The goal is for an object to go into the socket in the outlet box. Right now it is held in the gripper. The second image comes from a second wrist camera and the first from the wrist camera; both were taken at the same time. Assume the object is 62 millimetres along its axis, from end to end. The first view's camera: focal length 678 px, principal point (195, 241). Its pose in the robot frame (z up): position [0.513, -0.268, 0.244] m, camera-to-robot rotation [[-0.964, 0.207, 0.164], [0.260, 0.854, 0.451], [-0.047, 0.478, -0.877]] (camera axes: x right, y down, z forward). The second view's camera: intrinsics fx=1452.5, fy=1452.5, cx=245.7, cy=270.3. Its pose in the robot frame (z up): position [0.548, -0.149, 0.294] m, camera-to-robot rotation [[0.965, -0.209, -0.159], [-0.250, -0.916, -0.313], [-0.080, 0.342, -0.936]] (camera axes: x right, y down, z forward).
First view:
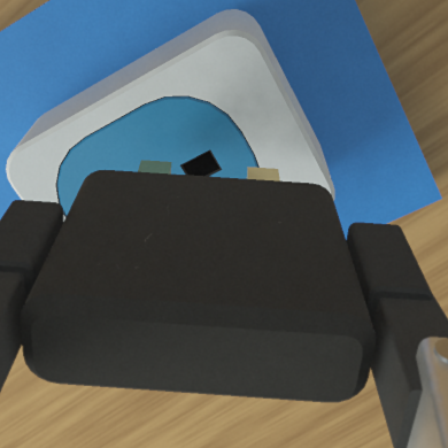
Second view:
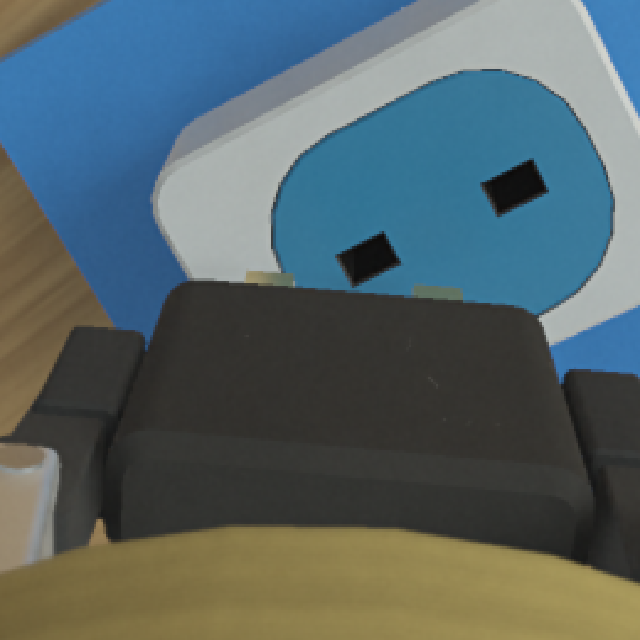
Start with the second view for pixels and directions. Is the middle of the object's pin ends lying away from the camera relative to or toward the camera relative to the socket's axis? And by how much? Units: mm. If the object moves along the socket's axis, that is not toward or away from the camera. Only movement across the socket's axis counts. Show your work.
The second view: tip at (352, 291), socket at (440, 224)
The first view: tip at (209, 172), socket at (158, 189)
Let g be the gap along the axis, d the offset away from the second view's camera, and s the offset to the right in the second view
s ≈ -12.2 mm
In the second view it looks 7.2 mm out along the axis: 0.32 g + 0.94 d + 0.09 s = 7.2
In the first view it looks -5.9 mm out along the axis: 0.42 g - 0.86 d + 0.29 s = -5.9
Solving: g = 7.3 mm, d = 6.3 mm
Answer: away, 6.3 mm
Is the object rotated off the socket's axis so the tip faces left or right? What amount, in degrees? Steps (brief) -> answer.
Tip at (352, 291)
50 mm back along its center line: (346, 468)
If it were straight, that would be at (346, 468)
The difference has a component of 0.0 px right
At about 9.95 px/mm, that's 0.0 / 9.95 = 0.0 mm
Its tail end leans asin(0.0 / 50) = 0° that way
Answer: 0°
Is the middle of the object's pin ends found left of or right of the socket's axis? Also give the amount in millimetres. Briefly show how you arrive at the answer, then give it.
Tip at (352, 291), socket at (440, 224)
Gap along the axis ≈ 7.3 mm
Pushed straight in, it lands at (353, 272)
Its miss has a component of 89.6 px left
Scale that way ≈ 7.37 px/mm
Offset = 89.6 / 7.37 = 12.2 mm
Answer: left, 12.2 mm
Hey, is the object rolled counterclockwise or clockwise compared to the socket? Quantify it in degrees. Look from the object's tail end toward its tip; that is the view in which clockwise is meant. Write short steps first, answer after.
Across its tip, its midline runs from (246, 282) to (459, 300)
Matched to the socket, that would run from (259, 336) to (448, 245)
So it's rolled about 33° clockwise
Answer: clockwise, 33°
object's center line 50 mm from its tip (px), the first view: (199, 307)
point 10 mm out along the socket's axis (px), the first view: (153, 208)
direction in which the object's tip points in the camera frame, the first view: [0.05, -0.48, 0.88]
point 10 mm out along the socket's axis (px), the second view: (443, 248)
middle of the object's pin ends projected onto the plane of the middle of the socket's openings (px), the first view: (210, 159)
